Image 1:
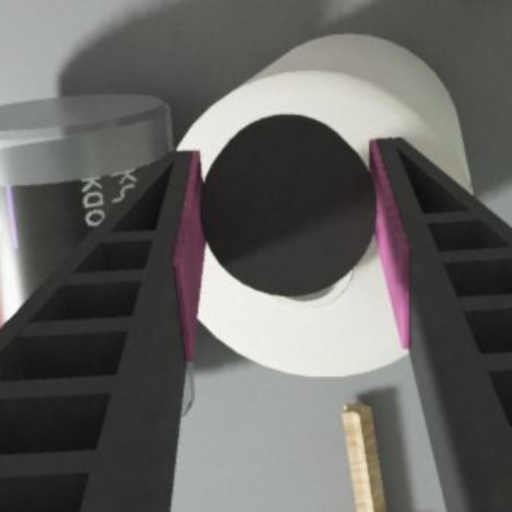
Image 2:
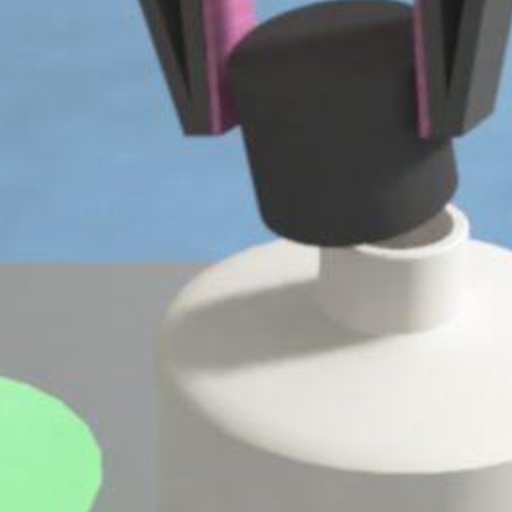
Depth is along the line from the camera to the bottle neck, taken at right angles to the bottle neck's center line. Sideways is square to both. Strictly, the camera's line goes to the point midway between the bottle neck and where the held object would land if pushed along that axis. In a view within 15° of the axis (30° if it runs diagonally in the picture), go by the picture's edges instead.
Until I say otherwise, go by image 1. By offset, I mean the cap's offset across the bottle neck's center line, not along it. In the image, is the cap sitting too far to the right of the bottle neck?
No

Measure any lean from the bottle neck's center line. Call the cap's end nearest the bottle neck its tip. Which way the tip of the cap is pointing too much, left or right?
It points too much to the left.

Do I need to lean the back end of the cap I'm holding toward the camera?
No.

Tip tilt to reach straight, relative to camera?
11° toward the camera.

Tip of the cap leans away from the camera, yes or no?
Yes

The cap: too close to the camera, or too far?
Too close

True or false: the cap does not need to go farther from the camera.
False
